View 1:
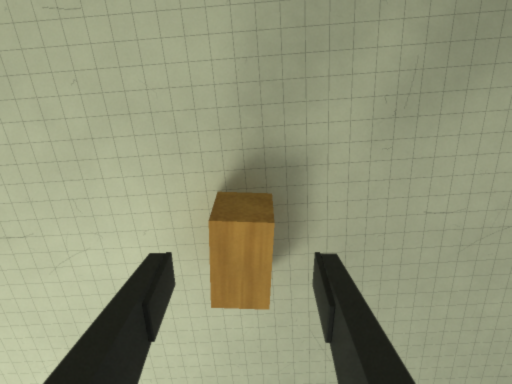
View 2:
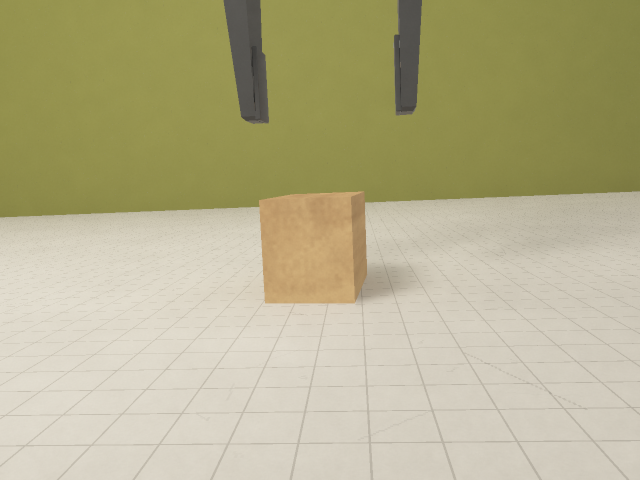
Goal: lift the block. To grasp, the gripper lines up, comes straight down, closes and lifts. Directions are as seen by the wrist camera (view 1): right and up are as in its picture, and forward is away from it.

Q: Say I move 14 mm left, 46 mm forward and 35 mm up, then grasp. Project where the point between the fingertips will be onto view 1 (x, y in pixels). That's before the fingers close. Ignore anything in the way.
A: [221, 189]

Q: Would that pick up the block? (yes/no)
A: no

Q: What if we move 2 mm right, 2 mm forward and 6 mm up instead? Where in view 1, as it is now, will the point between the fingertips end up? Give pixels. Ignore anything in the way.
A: [247, 252]

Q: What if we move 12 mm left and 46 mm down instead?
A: [215, 372]

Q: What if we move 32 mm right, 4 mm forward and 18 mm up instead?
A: [314, 226]

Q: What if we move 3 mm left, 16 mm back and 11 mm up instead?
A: [234, 250]
